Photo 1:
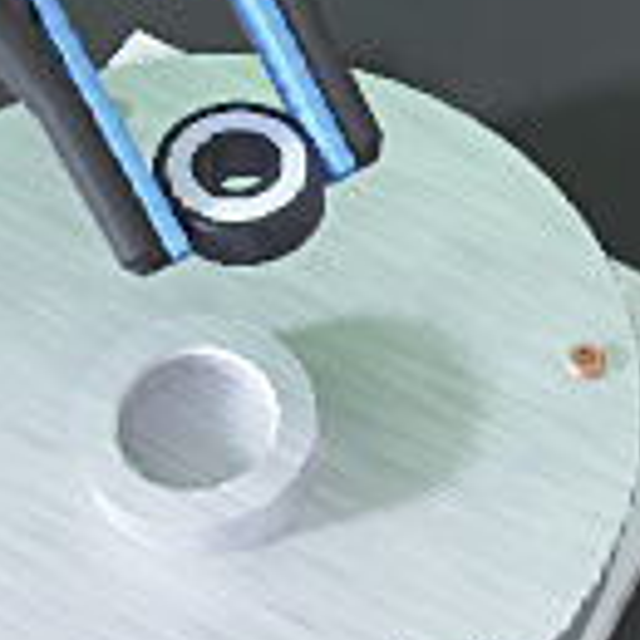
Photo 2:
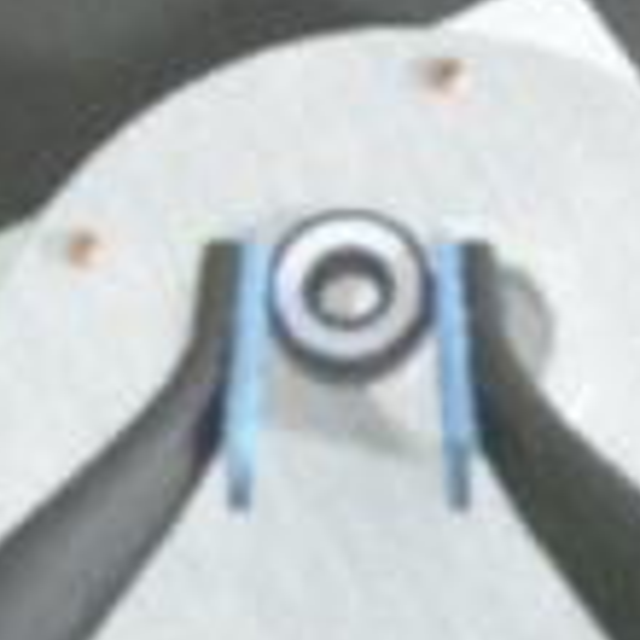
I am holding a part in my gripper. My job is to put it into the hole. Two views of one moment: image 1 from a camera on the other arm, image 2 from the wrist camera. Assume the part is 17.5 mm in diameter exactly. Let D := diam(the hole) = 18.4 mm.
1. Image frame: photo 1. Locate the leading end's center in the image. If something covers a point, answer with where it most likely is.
[244, 200]
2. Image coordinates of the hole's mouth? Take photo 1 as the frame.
[194, 417]
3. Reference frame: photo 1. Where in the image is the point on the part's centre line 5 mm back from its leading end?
[238, 168]
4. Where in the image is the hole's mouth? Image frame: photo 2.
[475, 328]
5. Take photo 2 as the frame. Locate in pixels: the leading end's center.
[350, 306]
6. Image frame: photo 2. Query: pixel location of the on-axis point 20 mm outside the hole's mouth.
[482, 258]
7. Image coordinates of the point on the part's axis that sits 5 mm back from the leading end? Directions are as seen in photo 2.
[348, 289]
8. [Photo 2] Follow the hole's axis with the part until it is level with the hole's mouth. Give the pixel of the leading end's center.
[354, 386]
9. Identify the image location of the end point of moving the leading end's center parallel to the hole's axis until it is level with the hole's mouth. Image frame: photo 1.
[269, 322]
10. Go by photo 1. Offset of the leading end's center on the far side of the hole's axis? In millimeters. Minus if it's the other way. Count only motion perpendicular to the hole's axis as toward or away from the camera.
11
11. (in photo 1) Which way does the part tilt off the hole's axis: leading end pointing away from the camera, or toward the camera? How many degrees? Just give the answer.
toward, 2°
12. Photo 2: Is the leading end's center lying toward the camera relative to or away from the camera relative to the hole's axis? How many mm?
toward, 8 mm
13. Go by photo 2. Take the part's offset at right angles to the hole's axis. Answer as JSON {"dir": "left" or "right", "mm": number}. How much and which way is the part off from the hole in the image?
{"dir": "left", "mm": 14}
